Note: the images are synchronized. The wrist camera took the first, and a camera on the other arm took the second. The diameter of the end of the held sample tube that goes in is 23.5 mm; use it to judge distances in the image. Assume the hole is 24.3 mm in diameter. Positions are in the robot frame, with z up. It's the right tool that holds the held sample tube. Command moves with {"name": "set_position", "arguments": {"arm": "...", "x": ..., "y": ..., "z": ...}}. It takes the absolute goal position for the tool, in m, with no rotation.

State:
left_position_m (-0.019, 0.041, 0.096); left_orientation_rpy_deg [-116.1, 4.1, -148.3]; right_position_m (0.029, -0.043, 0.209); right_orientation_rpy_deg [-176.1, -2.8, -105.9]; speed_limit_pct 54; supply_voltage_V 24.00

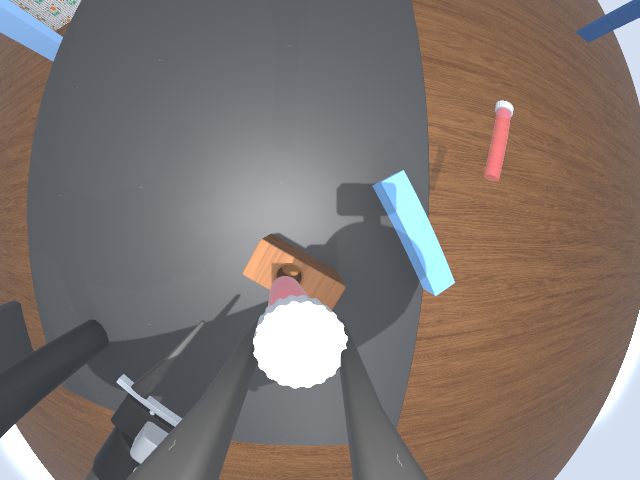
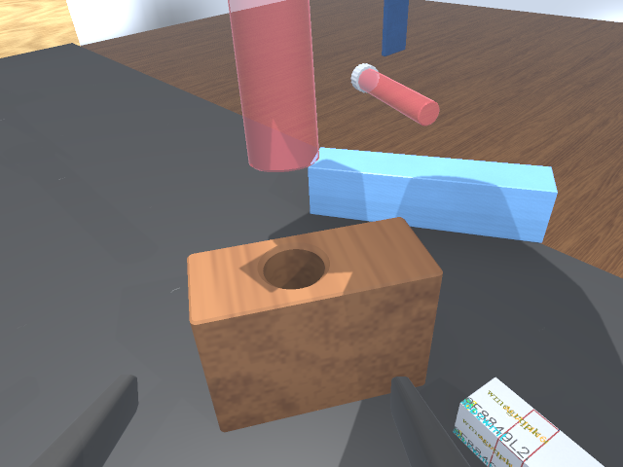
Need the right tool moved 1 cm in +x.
{"name": "set_position", "arguments": {"arm": "right", "x": 0.039, "y": -0.043, "z": 0.209}}
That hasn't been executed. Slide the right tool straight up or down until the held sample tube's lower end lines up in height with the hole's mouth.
{"name": "set_position", "arguments": {"arm": "right", "x": 0.029, "y": -0.043, "z": 0.165}}
